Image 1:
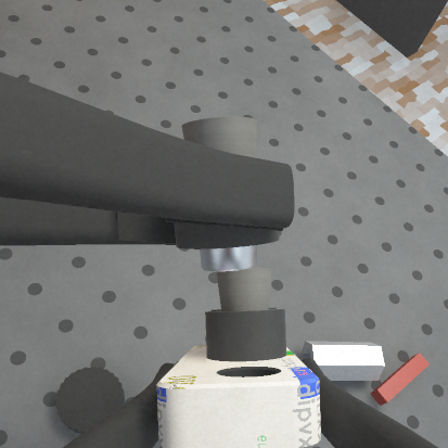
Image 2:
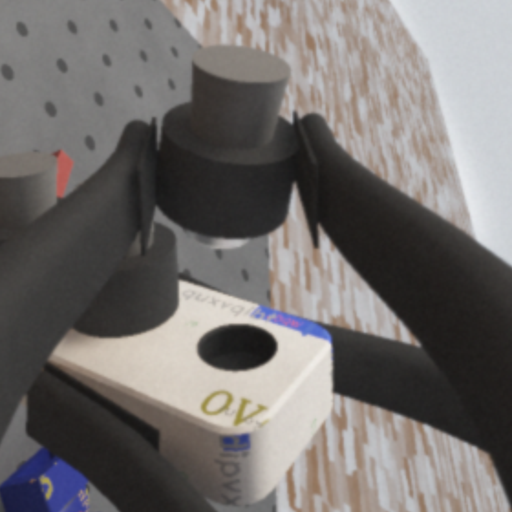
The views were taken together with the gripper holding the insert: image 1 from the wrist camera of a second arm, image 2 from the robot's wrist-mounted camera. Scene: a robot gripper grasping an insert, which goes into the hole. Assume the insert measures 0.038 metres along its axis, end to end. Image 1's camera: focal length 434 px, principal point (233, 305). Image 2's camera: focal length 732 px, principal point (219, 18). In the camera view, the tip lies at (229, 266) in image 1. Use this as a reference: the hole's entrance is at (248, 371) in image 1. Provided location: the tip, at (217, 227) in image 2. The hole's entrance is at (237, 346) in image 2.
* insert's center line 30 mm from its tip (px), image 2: (236, 98)
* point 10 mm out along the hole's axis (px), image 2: (235, 304)
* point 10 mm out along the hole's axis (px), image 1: (247, 335)

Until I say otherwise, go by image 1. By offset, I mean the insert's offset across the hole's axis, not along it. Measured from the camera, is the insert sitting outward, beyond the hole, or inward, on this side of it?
Outward
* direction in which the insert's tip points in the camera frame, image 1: [0.07, 0.97, 0.24]

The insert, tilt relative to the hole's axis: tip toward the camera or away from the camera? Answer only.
away

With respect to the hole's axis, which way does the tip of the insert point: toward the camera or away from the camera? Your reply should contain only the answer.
away

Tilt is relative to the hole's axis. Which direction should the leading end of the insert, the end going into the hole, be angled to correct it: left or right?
left

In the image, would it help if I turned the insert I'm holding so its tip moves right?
No
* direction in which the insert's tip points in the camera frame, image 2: [-0.13, 0.95, 0.30]
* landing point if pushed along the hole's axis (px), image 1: (233, 371)
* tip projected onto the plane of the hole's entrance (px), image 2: (222, 355)
